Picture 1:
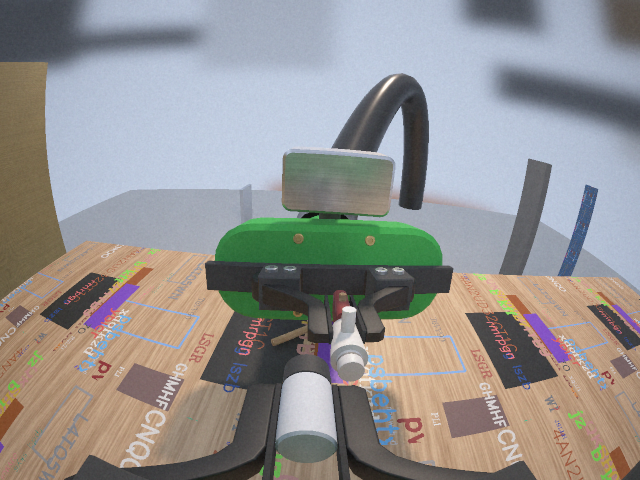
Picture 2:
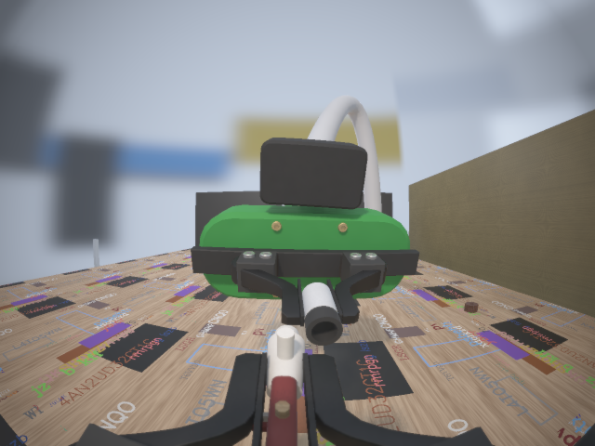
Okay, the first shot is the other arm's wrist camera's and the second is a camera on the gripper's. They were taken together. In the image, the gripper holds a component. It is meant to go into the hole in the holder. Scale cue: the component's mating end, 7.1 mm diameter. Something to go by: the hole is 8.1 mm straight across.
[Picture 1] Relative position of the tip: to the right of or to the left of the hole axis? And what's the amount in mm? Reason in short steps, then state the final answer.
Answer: Tip at (351, 372), hole at (306, 371)
Gap along the axis ≈ 0.2 mm
Pushed straight in, it lands at (351, 372)
Its miss has a component of 44.5 px right
Scale that way ≈ 3.98 px/mm
Offset = 44.5 / 3.98 = 11.2 mm
So: 11.2 mm right
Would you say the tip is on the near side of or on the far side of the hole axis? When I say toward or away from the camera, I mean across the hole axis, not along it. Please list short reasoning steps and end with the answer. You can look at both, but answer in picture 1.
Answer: Picture 1: tip at (351, 372), hole at (306, 371)
Picture 2: tip at (286, 333), hole at (324, 332)
Let g be the gap along the axis, d the offset away from picture 1's camera, and s the offset to the right in picture 1
s ≈ 11.2 mm
In picture 1 it looks -0.2 mm out along the axis: 0.64 g - 0.76 d + 0.1 s = -0.2
In picture 2 it looks -1.7 mm out along the axis: 0.62 g + 0.73 d - 0.29 s = -1.7
Solving: g = 0.2 mm, d = 1.9 mm
So: far side
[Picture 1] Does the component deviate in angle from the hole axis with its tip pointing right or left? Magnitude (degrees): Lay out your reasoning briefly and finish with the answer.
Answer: Tip at (351, 372)
30 mm back along its center line: (342, 318)
If it were straight, that would be at (339, 318)
The difference has a component of 2.4 px right
At about 2.81 px/mm, that's 2.4 / 2.81 = 0.9 mm
Its rear end leans asin(0.9 / 30) = 2° that way, so its tip points left
So: 2° left
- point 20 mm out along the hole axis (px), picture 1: (307, 332)
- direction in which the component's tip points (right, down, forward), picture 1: [0.00, 0.20, -0.98]
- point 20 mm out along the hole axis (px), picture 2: (335, 380)
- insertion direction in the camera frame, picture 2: [-0.04, -0.22, 0.97]
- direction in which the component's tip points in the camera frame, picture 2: [-0.01, -0.22, 0.98]
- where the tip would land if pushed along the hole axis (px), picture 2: (286, 333)
